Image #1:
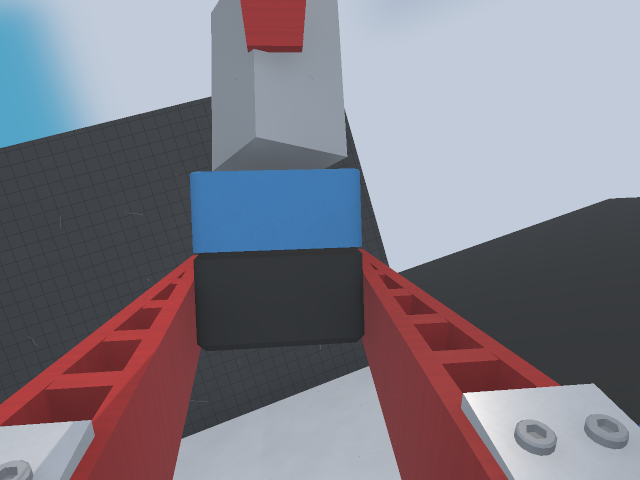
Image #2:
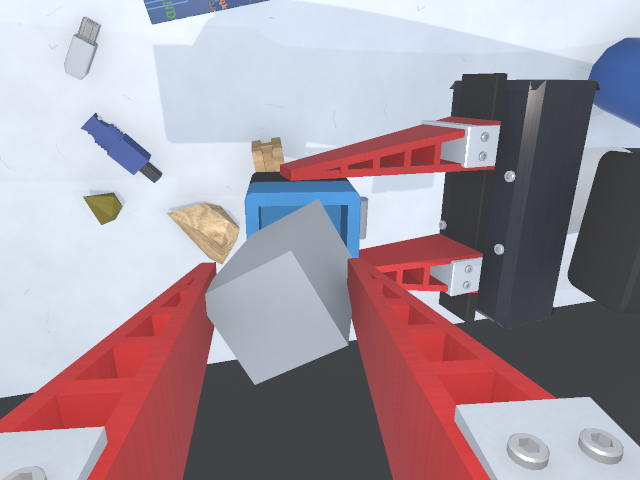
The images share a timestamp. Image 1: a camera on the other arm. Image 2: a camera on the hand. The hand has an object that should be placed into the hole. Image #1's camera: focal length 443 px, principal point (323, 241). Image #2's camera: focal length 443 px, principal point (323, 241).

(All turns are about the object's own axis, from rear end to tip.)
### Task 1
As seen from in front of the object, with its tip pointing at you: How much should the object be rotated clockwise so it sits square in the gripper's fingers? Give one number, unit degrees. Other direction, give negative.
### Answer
-30
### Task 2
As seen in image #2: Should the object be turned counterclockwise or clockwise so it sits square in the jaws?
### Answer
Clockwise
